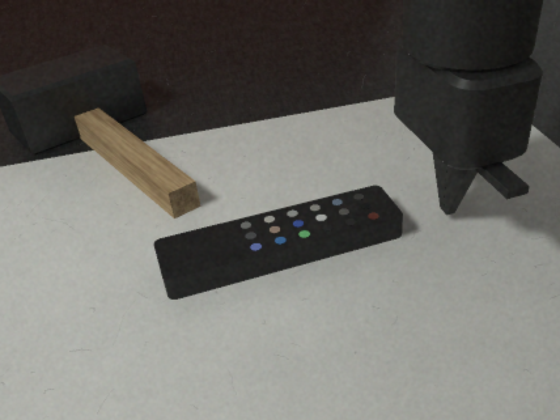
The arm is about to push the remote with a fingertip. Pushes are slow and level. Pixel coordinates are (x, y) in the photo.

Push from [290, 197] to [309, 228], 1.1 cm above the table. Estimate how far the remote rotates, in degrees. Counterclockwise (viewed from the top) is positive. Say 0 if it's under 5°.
-18

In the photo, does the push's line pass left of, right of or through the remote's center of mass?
Right of it

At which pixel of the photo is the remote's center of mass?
[281, 238]

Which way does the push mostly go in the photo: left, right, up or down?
down
